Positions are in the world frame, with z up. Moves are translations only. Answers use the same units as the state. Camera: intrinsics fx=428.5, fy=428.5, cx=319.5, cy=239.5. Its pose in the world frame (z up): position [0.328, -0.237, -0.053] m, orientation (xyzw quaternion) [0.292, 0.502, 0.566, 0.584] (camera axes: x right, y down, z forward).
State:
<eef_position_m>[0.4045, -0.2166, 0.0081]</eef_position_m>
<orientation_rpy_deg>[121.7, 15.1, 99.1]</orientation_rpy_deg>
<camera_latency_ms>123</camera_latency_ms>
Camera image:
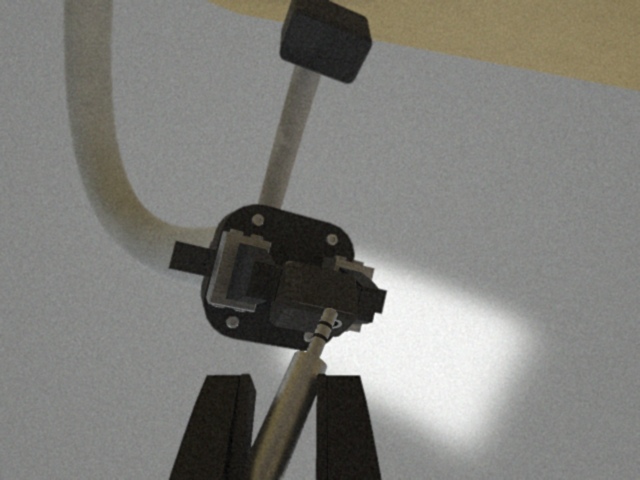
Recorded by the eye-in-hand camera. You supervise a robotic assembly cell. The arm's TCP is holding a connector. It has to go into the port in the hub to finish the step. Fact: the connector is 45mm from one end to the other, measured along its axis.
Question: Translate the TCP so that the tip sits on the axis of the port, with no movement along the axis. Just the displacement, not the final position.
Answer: [0.0132, 0.0090, 0.0225]
